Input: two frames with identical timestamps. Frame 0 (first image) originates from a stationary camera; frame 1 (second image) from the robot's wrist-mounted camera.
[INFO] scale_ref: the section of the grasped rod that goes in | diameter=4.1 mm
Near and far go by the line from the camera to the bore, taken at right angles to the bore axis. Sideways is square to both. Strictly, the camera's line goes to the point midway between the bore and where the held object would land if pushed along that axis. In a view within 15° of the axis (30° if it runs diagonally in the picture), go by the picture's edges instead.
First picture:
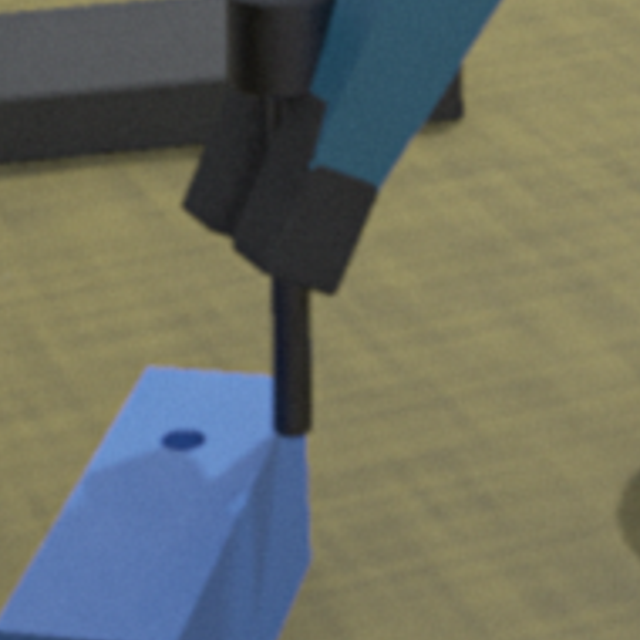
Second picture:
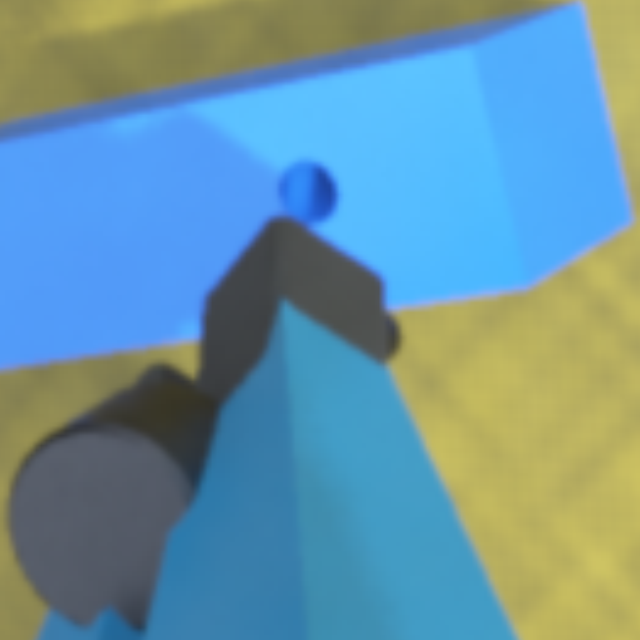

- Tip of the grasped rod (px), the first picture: (292, 432)
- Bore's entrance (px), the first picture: (183, 440)
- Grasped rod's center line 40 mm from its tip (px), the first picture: (288, 43)
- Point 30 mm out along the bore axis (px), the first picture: (168, 160)
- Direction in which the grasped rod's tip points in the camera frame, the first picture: [0.02, 0.98, 0.22]
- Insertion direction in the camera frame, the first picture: [0.05, 0.95, 0.30]
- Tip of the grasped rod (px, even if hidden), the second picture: (376, 333)
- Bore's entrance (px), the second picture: (308, 192)
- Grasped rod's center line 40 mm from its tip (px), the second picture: (144, 501)
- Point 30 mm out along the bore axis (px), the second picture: (93, 291)
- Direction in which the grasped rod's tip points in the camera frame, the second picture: [0.41, -0.15, 0.90]
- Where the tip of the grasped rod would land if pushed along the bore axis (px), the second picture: (377, 332)
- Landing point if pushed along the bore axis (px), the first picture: (292, 435)
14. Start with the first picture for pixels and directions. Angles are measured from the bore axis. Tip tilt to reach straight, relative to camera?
5.1° away from the camera.
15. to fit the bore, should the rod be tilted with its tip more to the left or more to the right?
right
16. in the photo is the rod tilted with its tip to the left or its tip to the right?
left
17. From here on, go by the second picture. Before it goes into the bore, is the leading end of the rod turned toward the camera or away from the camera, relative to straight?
away
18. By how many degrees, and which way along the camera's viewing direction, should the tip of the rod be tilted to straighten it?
5.1° toward the camera
